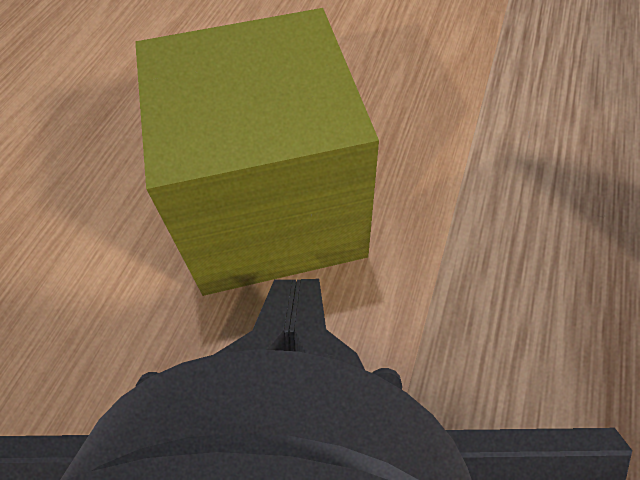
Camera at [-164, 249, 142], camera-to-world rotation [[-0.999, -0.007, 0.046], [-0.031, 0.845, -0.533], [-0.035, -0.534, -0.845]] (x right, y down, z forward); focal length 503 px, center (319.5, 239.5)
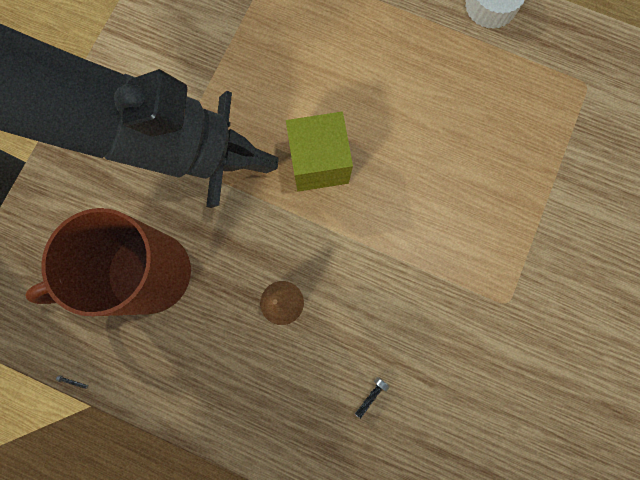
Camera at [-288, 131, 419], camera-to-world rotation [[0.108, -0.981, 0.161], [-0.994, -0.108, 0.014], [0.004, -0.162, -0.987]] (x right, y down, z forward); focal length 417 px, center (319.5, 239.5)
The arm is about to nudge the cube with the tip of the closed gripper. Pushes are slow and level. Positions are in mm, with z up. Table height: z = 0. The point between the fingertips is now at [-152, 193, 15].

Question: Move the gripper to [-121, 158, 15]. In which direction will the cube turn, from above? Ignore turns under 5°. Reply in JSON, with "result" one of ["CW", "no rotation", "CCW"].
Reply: {"result": "CW"}

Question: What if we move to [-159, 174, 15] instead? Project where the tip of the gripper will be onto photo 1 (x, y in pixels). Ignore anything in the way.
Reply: [326, 255]

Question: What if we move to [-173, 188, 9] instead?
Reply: [374, 307]

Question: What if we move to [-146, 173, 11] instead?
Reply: [282, 258]

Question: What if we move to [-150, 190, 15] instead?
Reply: [293, 304]

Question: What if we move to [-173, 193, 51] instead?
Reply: [387, 244]
